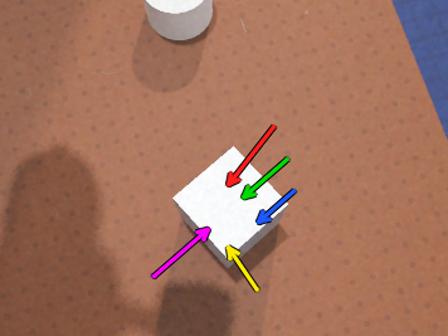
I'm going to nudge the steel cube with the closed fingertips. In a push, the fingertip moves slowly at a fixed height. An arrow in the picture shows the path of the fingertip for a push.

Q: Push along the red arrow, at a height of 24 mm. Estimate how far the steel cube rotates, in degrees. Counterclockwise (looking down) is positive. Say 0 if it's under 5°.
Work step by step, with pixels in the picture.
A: The push goes from (273, 126) to (228, 184).
In the picture, it goes mostly down.
The center of mass is at (230, 211).
The push's line passes left of the center of mass.
Pushing down, left of the center of mass, turns it counterclockwise.
Answer: 15
